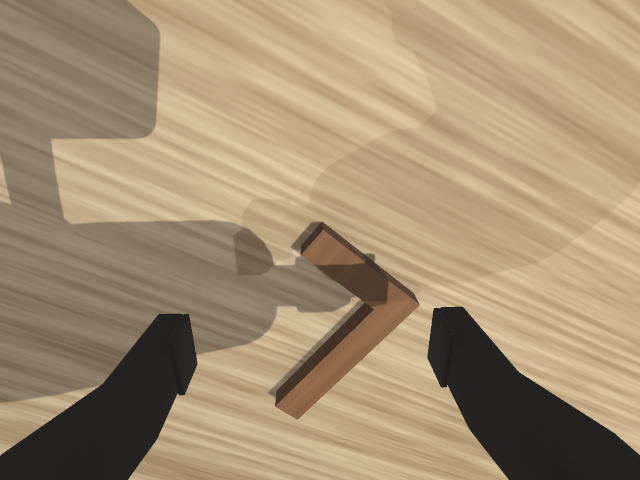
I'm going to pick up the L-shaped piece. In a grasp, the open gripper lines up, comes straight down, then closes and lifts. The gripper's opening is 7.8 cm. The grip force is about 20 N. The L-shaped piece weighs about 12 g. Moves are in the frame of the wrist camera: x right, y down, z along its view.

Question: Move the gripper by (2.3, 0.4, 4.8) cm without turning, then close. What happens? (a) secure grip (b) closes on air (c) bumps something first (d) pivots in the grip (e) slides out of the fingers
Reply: a

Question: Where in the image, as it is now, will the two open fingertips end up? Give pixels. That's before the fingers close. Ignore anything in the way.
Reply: (281, 318) and (447, 314)

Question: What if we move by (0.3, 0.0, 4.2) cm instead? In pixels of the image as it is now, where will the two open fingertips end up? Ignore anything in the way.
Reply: (233, 312) and (406, 308)

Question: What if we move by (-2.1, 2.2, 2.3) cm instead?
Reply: (161, 379) and (359, 373)

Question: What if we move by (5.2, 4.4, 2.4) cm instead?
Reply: (347, 433) and (540, 426)

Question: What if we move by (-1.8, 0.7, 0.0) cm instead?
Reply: (138, 360) and (375, 353)

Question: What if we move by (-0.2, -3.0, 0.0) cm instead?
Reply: (186, 247) and (422, 243)

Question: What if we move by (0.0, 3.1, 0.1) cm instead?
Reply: (195, 433) and (428, 425)
